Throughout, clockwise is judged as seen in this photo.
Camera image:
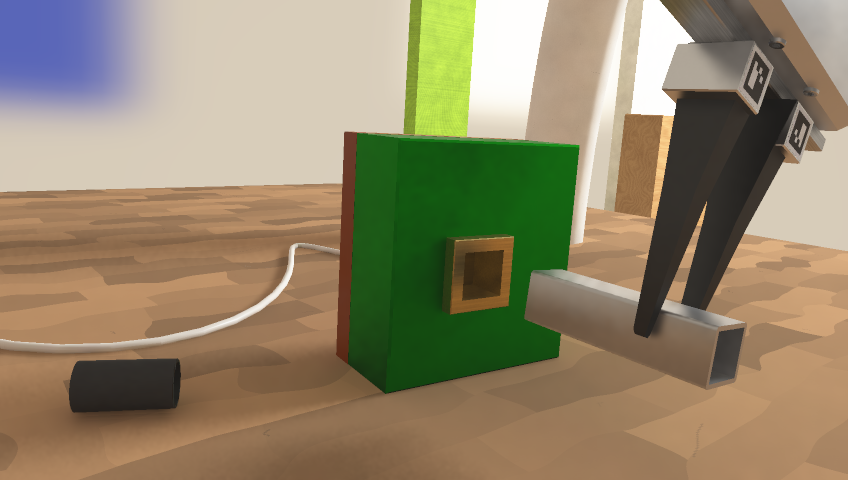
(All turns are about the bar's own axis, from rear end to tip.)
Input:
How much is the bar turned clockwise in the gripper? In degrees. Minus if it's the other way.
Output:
-17

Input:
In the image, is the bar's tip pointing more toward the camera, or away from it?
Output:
away
